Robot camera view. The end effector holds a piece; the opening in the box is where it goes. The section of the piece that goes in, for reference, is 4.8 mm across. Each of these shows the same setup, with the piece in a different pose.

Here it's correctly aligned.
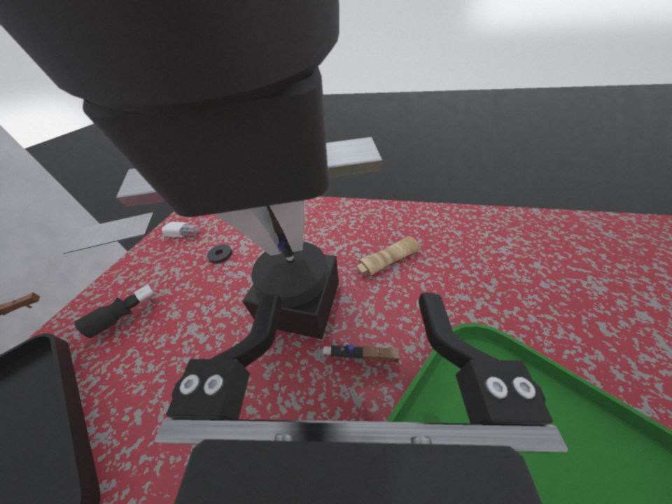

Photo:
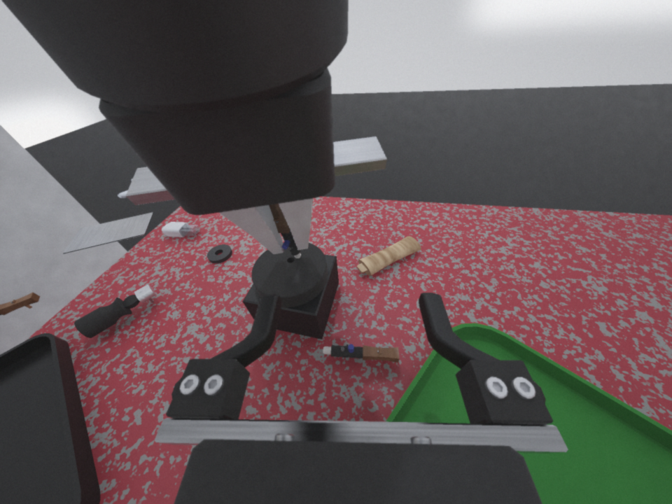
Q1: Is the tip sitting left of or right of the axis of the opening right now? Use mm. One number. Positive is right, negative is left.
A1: 6
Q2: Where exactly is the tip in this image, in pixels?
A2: (298, 256)
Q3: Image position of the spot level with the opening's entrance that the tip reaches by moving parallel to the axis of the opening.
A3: (298, 257)
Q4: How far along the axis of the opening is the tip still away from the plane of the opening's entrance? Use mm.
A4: 1 mm

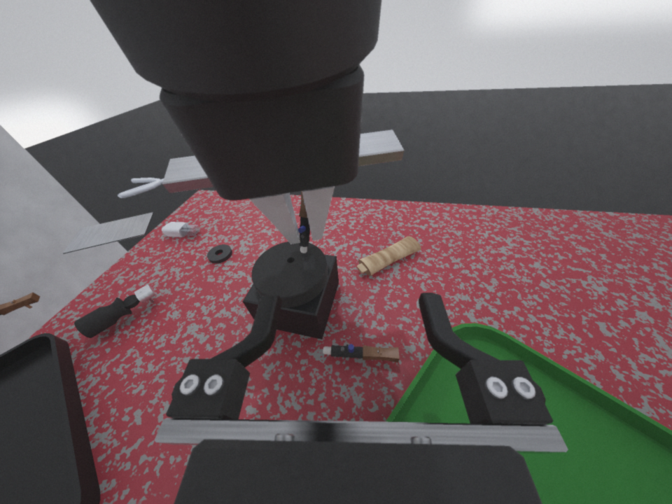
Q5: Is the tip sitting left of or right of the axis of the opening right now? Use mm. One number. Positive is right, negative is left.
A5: 10
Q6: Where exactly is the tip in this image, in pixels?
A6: (303, 252)
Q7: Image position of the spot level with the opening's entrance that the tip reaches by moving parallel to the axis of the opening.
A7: (303, 252)
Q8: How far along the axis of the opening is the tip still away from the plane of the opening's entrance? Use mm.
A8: 1 mm
